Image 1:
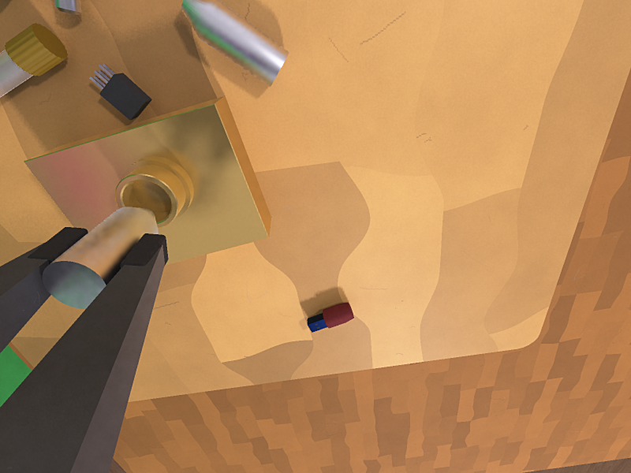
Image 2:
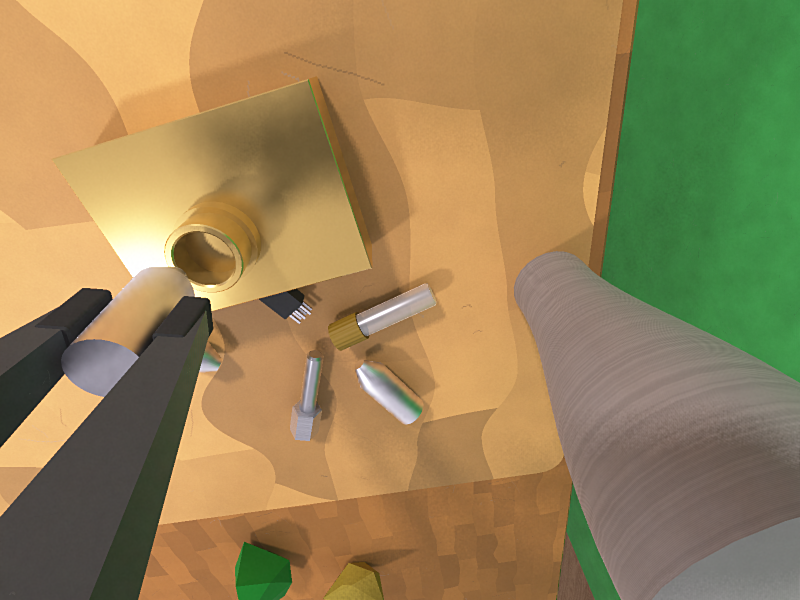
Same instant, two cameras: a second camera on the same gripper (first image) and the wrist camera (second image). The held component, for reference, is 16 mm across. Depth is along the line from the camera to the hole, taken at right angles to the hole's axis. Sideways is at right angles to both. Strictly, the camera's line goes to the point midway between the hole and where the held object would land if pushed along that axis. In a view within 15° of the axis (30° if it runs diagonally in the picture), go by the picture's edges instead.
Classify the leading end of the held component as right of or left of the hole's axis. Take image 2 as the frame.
Left
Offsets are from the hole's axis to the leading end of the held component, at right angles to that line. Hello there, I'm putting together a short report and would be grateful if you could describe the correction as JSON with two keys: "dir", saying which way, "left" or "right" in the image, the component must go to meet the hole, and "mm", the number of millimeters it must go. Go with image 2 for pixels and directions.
{"dir": "right", "mm": 3.1}
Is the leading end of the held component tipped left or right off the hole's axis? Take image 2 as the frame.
Left
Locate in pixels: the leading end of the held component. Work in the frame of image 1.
(146,215)
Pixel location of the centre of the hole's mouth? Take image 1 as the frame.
(146,202)
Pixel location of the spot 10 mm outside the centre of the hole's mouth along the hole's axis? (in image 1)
(136,213)
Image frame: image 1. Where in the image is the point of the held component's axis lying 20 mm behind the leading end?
(119,243)
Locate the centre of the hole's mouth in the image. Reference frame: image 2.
(204,260)
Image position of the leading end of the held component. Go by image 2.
(176,275)
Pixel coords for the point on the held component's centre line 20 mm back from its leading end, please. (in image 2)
(148,312)
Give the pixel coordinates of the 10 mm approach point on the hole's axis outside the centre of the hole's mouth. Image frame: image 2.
(192,274)
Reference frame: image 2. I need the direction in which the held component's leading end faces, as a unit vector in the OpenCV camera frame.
[-0.12, -0.52, 0.85]
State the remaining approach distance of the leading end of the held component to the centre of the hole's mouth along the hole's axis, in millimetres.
11.2 mm
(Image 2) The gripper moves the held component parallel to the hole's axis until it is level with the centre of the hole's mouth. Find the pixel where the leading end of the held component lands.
(190,259)
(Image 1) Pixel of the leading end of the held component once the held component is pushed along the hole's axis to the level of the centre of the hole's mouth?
(157,203)
